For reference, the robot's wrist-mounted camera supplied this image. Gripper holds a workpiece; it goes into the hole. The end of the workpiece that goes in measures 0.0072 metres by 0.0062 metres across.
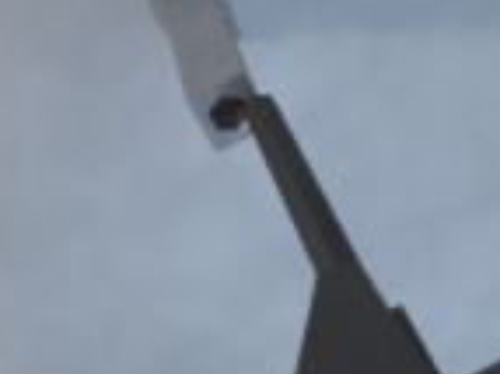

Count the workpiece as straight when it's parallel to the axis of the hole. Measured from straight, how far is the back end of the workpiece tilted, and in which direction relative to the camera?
2°, away from the camera

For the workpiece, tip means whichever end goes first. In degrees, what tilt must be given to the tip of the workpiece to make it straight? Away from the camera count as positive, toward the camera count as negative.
+2°

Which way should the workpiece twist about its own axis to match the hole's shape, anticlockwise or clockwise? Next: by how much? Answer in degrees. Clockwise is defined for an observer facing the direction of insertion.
0°

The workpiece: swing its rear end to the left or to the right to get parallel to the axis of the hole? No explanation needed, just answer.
left

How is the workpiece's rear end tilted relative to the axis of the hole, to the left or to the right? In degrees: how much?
right, 2°

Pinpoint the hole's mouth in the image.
[230, 113]

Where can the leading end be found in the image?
[260, 108]

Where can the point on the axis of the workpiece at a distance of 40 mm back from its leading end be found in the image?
[326, 245]

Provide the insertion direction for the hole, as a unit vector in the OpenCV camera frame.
[-0.18, -0.57, 0.80]

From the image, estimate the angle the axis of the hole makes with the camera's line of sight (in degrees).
31°

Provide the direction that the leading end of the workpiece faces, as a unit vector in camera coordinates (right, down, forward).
[-0.22, -0.58, 0.79]

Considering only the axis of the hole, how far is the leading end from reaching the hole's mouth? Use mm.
2.0 mm

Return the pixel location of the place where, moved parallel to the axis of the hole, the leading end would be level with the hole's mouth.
[257, 103]

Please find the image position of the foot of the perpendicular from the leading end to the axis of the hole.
[232, 119]
